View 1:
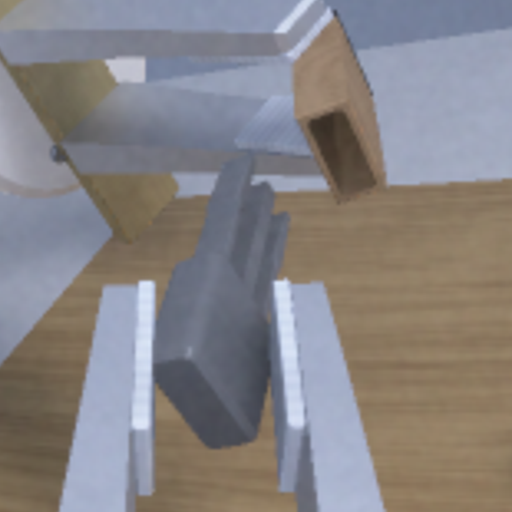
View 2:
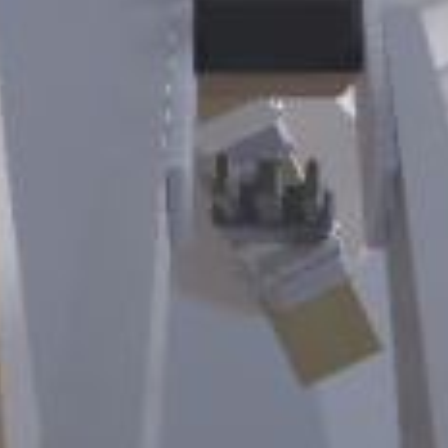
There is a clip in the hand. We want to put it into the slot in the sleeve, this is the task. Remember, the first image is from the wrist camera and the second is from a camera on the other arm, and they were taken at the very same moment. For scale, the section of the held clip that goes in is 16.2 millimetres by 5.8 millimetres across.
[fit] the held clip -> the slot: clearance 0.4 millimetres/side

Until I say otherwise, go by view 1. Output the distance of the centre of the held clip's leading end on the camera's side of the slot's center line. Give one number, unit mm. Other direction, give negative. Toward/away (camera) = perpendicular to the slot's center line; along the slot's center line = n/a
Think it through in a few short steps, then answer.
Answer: Tip at (257, 190), slot at (342, 154)
Gap along the axis ≈ 1.0 mm
Pushed straight in, it lands at (257, 187)
Its miss has a component of 28.8 px away from the camera
Scale that way ≈ 4.82 px/mm
Offset = 28.8 / 4.82 = 6.0 mm
Answer: -6.0
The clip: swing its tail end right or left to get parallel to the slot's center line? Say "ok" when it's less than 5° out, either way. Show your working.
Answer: Tip at (257, 190)
30 mm back along its center line: (224, 314)
If it were straight, that would be at (254, 316)
The difference has a component of 29.8 px left
At about 6.88 px/mm, that's 29.8 / 6.88 = 4.3 mm
Its tail end leans asin(4.3 / 30) = 8° that way, so its tip points right
Answer: right
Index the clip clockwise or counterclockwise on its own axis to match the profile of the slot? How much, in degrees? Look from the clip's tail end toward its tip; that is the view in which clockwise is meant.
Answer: clockwise, 3°
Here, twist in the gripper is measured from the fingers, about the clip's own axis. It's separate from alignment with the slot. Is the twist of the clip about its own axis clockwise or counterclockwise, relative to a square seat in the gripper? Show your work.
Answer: Across its tip, its midline runs from (242, 195) to (272, 185)
Square in the fingers, that would run from (240, 188) to (274, 192)
So it's rolled about 29° counterclockwise
Answer: counterclockwise
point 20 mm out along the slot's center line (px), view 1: (350, 232)
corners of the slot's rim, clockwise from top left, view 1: (305, 121), (343, 107), (378, 185), (342, 198)
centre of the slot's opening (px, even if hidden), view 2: (271, 67)
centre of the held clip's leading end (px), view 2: (267, 177)
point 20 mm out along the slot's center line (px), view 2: (268, 83)
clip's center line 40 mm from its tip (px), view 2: (274, 215)
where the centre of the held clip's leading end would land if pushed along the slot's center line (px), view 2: (267, 176)
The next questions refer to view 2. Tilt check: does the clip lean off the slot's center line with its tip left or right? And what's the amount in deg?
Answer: left, 3°
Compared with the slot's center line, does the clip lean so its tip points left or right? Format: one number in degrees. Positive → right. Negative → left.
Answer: -3
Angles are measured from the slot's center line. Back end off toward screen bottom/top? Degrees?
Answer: Toward screen bottom, 8°
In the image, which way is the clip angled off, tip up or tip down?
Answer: Tip up
